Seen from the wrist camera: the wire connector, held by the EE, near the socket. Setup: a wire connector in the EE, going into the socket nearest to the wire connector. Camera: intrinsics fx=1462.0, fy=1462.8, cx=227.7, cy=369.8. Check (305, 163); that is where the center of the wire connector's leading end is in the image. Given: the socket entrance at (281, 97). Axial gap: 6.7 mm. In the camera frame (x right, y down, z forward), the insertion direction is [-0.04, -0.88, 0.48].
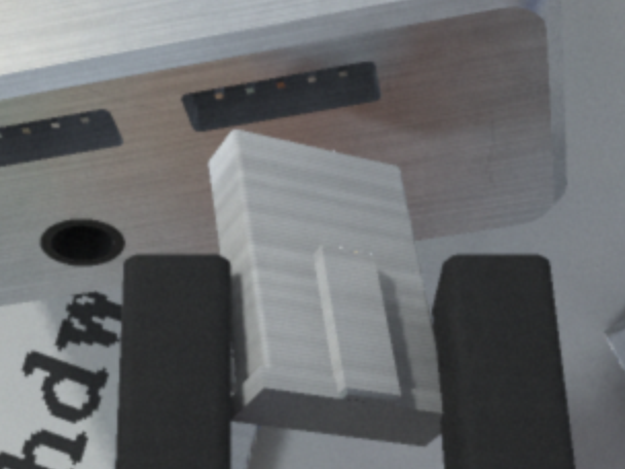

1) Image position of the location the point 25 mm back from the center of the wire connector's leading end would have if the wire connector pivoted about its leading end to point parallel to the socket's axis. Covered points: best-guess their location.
(325, 400)

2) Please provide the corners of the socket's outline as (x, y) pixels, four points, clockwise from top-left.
(179, 94), (374, 59), (382, 100), (194, 133)

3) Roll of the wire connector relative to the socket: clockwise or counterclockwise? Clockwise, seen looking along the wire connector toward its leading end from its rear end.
clockwise

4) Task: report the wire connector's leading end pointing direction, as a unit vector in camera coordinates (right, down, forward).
[-0.11, -0.87, 0.48]

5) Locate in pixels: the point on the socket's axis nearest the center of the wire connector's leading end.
(286, 154)

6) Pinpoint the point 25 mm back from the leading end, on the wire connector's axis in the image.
(345, 398)

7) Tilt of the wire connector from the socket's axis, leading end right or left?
left

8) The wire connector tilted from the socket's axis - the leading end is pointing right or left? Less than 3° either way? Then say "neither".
left

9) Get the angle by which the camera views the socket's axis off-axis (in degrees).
51°

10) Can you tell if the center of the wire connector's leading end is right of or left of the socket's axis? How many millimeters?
right, 1.7 mm

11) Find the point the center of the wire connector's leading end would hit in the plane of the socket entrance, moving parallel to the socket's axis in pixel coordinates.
(300, 107)

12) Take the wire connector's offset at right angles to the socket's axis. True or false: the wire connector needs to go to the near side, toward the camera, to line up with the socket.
True

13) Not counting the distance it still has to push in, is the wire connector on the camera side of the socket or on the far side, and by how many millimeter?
On the far side, 1.7 mm.

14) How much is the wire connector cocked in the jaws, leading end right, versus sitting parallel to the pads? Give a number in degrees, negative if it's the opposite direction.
-6

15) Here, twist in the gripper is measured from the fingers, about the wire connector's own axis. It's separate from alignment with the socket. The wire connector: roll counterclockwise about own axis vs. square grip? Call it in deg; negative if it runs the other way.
-27

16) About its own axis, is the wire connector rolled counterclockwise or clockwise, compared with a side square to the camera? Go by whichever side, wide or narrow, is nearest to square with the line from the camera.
clockwise
